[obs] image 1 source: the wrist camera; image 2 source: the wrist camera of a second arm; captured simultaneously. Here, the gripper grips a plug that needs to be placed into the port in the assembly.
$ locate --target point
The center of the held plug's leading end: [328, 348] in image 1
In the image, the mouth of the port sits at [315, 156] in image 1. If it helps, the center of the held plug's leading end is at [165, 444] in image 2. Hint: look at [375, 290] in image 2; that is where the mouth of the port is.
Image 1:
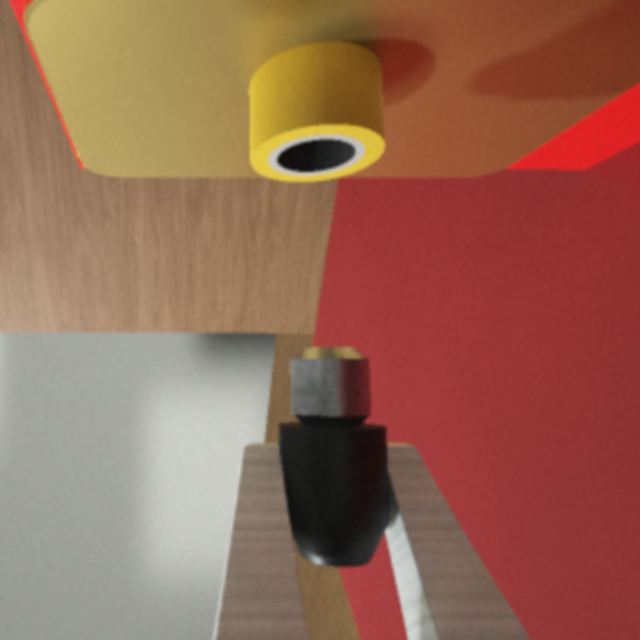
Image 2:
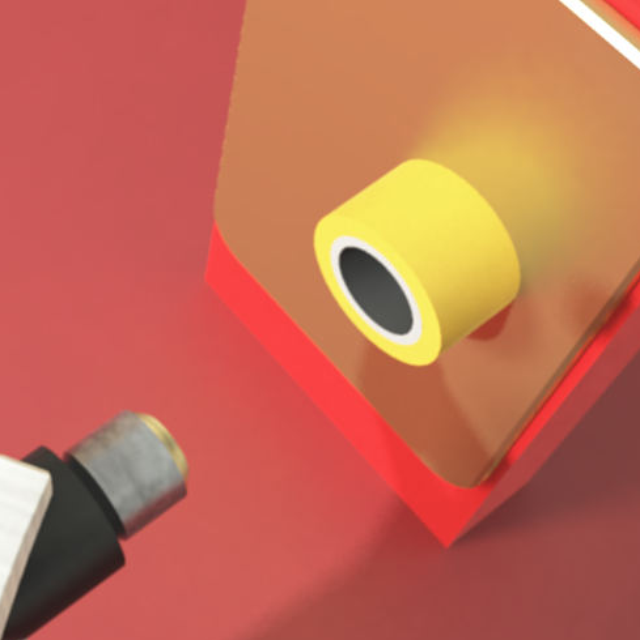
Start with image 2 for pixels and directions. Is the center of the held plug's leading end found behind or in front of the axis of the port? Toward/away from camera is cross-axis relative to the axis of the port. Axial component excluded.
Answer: Behind

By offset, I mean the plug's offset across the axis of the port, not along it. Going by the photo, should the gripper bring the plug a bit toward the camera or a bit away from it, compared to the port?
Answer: A bit toward the camera, 1 mm.
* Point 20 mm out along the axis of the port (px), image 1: [318, 258]
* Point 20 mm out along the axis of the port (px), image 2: [265, 369]
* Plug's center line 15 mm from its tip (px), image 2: [75, 510]
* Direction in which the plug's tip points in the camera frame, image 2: [0.80, -0.53, 0.29]
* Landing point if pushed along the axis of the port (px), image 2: [372, 295]
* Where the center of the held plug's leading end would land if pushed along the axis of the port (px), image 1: [322, 156]
